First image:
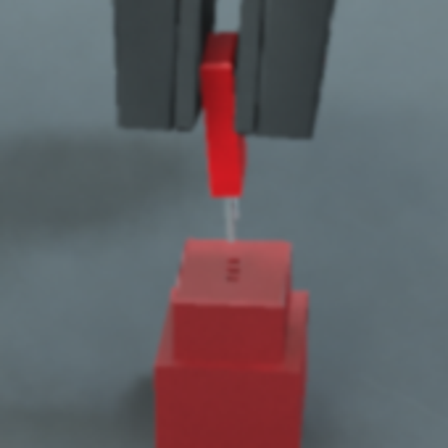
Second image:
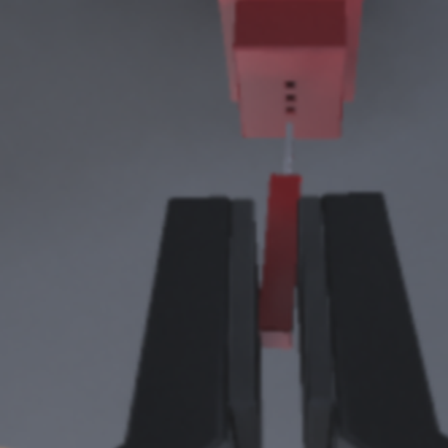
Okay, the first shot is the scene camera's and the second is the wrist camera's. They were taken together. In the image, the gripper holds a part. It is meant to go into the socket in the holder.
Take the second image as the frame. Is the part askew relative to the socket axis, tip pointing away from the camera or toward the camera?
toward

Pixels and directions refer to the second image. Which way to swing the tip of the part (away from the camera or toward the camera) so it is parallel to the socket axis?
away

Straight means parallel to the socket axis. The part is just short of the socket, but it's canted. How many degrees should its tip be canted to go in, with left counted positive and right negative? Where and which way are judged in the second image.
+3°

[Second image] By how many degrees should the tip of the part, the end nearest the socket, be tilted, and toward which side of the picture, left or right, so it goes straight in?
3° to the left

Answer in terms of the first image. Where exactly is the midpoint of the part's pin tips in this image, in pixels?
(233, 229)

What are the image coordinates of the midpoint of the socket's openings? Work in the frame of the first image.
(233, 269)

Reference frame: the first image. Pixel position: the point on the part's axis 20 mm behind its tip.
(221, 83)

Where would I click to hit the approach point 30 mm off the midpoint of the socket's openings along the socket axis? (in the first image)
(232, 36)

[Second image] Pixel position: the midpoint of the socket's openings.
(290, 98)

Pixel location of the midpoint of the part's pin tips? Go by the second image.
(290, 134)

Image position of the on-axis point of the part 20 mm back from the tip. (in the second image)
(278, 297)

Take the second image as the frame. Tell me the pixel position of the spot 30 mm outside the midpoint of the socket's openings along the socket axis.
(286, 330)

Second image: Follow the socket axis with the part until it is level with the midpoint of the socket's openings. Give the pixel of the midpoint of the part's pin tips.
(290, 98)

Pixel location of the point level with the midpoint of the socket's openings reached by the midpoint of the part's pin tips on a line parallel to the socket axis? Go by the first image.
(233, 269)
